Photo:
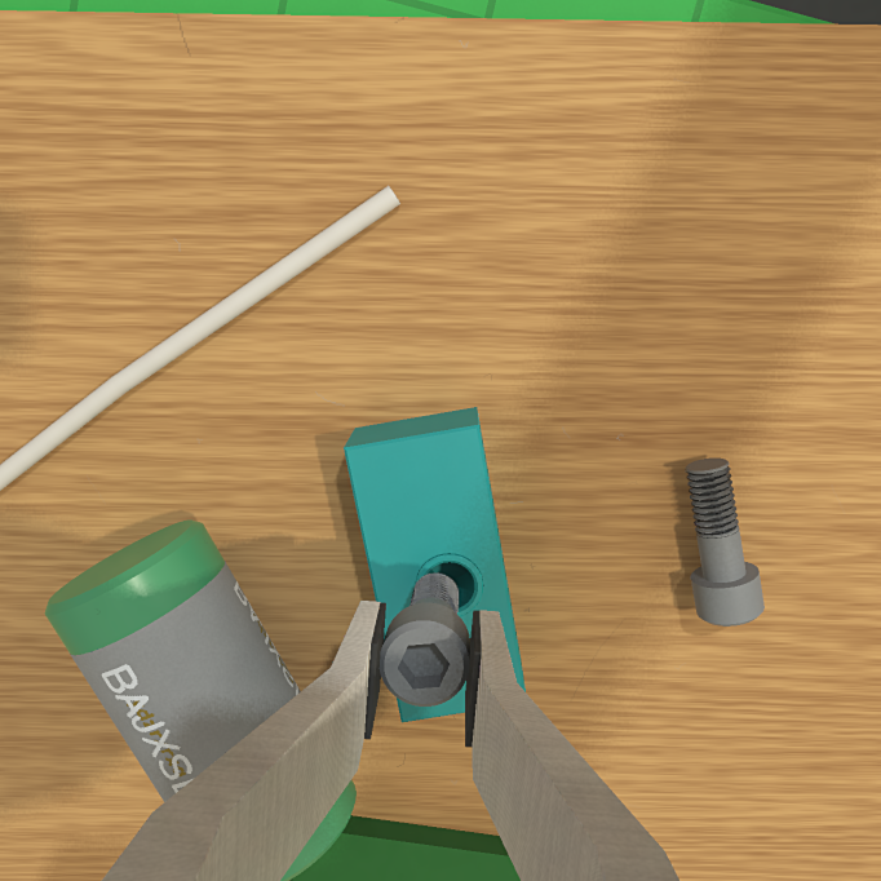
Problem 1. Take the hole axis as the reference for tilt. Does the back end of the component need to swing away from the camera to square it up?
Yes

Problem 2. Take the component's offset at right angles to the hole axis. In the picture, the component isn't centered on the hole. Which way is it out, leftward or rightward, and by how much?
Leftward, 3.3 mm

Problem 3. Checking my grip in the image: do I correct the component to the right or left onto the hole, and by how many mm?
Right, 3.3 mm

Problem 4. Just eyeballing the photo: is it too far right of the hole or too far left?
It's too far left.

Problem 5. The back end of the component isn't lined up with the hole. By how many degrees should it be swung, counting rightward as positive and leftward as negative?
+2°

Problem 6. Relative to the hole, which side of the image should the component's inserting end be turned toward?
Left
